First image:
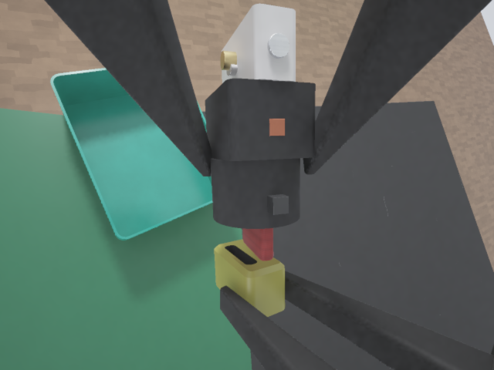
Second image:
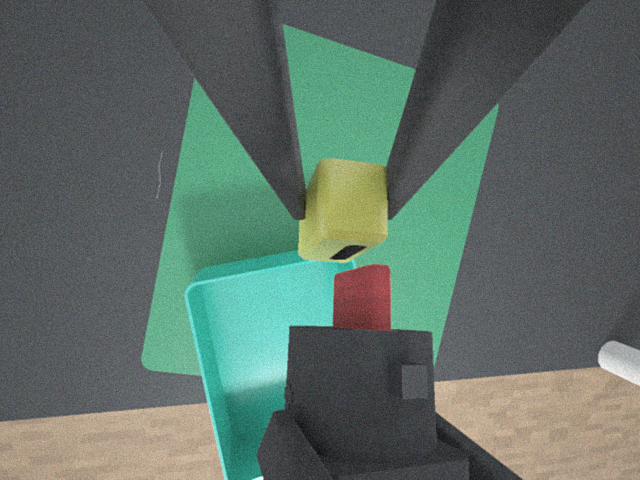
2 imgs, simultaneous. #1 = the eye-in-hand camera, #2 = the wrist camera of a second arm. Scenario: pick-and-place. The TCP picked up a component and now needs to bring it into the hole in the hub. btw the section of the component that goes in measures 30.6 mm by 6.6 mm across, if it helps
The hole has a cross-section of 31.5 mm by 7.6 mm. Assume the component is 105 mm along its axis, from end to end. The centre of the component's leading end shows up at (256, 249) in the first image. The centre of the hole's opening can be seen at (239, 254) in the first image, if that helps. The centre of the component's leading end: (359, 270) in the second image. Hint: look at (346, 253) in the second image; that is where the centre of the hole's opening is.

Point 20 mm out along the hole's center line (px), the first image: (238, 221)
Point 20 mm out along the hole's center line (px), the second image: (345, 305)
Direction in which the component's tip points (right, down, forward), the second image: [0.04, -0.97, 0.23]
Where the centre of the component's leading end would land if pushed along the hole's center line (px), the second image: (359, 243)
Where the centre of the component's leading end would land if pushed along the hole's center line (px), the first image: (257, 265)
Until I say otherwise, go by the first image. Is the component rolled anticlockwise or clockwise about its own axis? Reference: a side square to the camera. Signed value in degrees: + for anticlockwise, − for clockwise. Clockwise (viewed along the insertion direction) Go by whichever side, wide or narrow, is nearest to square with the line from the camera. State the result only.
21
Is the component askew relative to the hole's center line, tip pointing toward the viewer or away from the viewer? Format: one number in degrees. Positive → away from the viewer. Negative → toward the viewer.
0
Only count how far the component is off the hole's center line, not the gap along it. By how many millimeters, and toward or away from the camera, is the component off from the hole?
16 mm toward the camera.
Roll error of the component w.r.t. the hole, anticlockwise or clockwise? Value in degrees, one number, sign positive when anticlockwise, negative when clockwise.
-10
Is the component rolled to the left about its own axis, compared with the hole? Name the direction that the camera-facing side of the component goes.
Yes
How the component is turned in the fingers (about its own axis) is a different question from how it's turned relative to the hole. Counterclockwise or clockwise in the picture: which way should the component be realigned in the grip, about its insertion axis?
clockwise
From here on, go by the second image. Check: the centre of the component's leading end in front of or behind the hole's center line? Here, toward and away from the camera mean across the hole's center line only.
In front
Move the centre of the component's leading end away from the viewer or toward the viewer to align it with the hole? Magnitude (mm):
Away, 18 mm
